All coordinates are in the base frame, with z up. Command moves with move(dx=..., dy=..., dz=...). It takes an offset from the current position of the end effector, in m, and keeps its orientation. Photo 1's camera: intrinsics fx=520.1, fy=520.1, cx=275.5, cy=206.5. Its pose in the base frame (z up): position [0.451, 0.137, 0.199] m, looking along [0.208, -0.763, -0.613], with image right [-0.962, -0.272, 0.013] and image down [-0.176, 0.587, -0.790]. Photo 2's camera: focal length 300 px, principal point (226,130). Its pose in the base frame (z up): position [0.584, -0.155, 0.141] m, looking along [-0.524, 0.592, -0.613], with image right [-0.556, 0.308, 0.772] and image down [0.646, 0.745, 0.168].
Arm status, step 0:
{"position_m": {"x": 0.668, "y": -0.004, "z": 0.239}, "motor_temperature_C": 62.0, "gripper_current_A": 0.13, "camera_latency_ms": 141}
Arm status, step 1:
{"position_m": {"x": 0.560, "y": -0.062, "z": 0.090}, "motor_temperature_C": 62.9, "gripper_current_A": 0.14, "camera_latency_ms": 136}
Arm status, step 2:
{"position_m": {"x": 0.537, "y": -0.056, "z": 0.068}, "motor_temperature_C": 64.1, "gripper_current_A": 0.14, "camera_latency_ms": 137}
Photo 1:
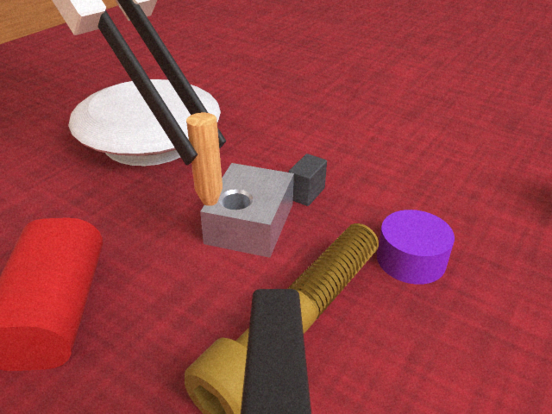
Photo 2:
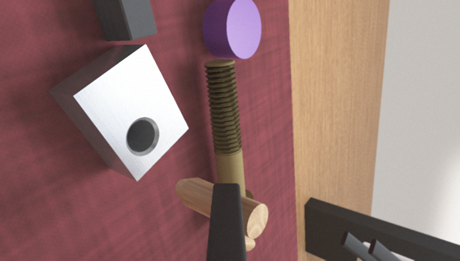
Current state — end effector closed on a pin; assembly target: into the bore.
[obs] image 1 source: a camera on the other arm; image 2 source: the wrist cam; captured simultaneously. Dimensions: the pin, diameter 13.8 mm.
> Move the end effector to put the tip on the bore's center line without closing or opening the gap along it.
move(dx=-0.004, dy=-0.025, dz=0.000)
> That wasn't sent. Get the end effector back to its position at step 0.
move(dx=0.131, dy=0.052, dz=0.171)
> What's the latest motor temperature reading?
64.1 C
